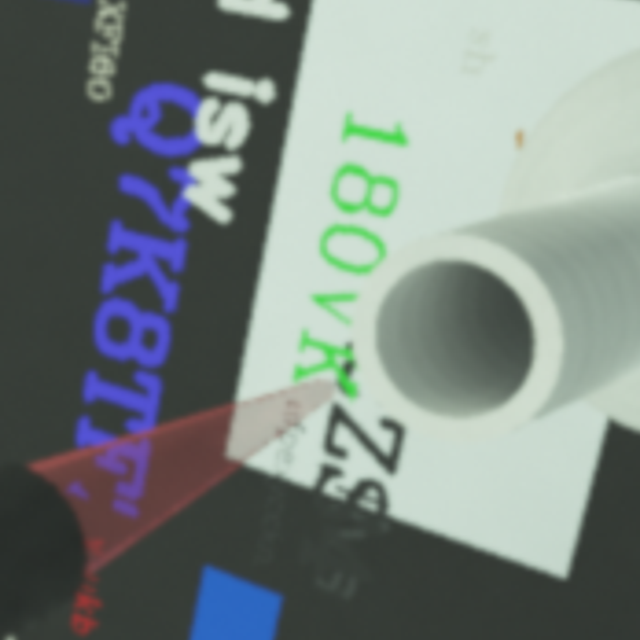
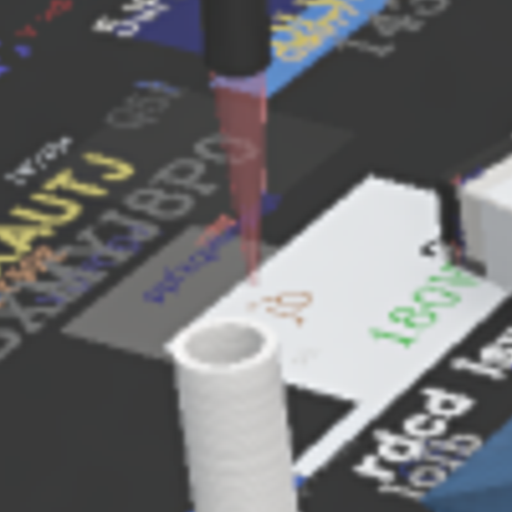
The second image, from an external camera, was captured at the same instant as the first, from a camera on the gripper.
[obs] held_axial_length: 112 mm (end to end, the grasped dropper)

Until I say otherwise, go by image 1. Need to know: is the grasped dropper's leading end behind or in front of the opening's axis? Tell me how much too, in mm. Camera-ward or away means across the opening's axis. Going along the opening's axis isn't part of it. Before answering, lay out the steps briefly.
Image 1: tip at (325, 388), opening at (452, 339)
Image 2: tip at (253, 284), opening at (225, 344)
Let g be the gap along the axis, d the offset away from image 1's camera, and s the offset downward in image 1
s ≈ 0.1 mm
In image 1 it looks 8.3 mm out along the axis: 0.44 g + 0.9 d = 8.3
In image 2 it looks 7.7 mm out along the axis: 0.85 g - 0.01 d + 0.52 s = 7.7
Solving: g = 9.1 mm, d = 4.8 mm
Final answer: behind, 4.8 mm
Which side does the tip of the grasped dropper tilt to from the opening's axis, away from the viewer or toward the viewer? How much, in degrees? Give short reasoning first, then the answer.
If it were straight, the grasped dropper would be seen about 30° from end-on
It's seen about 33° from end-on
Its tail end leans 33 - 30 = 3° away from the viewer, so its tip points toward the viewer
Final answer: toward, 3°
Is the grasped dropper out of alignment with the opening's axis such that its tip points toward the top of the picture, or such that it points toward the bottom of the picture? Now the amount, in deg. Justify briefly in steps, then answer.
Tip at (325, 388)
30 mm back along its center line: (54, 522)
If it were straight, that would be at (61, 489)
The difference has a component of 28.7 px toward the bottom of the picture
At about 18.0 px/mm, that's 28.7 / 18.0 = 1.6 mm
Its tail end leans asin(1.6 / 30) = 3° that way, so its tip points toward the top of the picture
Final answer: up, 3°
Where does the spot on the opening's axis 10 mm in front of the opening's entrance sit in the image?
(382, 366)
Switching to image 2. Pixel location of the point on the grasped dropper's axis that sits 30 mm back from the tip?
(239, 83)
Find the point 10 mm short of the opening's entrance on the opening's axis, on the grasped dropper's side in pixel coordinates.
(216, 281)
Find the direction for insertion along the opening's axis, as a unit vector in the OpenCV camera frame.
[-0.03, 0.81, 0.58]
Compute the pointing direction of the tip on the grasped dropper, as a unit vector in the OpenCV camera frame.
[-0.06, 0.85, 0.53]
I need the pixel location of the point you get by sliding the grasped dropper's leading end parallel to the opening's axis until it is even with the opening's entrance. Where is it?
(260, 340)
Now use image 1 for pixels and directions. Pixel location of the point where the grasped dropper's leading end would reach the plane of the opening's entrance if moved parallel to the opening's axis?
(390, 364)
